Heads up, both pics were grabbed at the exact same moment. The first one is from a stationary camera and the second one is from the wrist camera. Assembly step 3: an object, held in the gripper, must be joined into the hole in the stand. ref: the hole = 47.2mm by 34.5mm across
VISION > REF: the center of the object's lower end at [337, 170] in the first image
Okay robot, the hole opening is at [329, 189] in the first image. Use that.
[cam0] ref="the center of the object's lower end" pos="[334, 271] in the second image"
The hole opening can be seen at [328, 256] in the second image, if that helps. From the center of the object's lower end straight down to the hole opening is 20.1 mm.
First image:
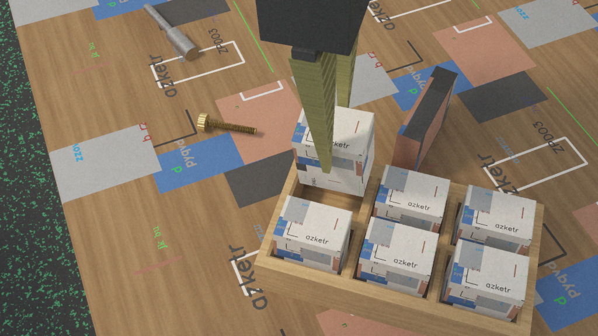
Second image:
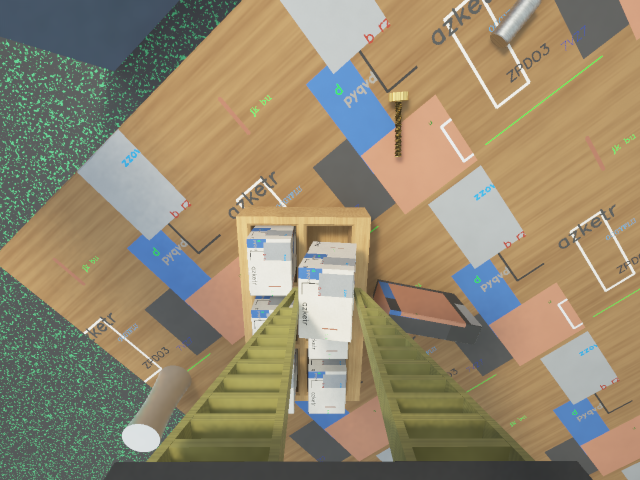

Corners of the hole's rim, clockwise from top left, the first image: [303, 162], [369, 178], [357, 219], [289, 201]
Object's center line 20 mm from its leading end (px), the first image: [335, 155]
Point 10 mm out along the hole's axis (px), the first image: [330, 181]
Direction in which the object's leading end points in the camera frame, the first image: [0.10, 0.48, 0.87]
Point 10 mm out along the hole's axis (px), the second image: [329, 261]
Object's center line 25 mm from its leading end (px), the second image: [330, 284]
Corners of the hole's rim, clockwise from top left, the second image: [306, 226], [352, 226], [349, 284], [306, 283]
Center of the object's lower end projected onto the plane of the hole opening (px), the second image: [332, 260]
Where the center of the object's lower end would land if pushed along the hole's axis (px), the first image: [335, 187]

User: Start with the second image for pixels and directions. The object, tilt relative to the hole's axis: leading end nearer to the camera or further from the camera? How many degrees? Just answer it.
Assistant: 5° further

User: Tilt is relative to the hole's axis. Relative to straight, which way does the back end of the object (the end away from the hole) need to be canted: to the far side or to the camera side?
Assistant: Far side

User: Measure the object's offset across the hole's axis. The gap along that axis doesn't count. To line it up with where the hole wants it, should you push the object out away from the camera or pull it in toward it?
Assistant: Pull in

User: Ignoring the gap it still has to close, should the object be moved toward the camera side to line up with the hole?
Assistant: Yes

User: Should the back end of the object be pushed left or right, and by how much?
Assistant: Right, 8°

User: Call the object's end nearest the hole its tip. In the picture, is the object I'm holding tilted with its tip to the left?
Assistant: No

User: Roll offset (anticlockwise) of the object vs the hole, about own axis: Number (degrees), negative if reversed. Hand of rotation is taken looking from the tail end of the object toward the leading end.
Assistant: 0

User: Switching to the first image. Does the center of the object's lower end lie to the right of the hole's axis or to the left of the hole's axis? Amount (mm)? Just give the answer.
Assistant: 4 mm right

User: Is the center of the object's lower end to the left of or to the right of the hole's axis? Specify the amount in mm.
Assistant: 4 mm right

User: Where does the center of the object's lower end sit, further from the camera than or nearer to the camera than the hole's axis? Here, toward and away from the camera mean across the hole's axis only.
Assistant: Further

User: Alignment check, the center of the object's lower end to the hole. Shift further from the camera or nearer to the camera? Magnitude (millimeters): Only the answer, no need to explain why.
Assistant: 2 mm nearer
